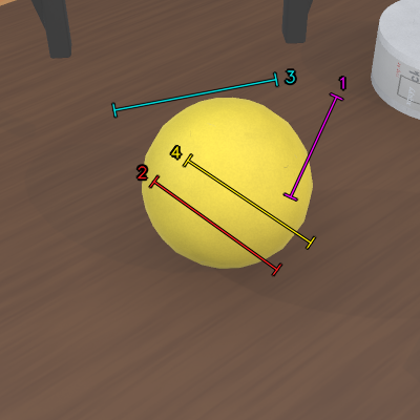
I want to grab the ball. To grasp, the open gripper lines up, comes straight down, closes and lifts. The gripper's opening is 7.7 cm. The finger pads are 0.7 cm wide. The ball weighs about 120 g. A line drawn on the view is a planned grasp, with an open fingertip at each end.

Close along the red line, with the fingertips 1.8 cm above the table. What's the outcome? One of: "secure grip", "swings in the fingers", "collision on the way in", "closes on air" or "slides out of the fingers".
secure grip
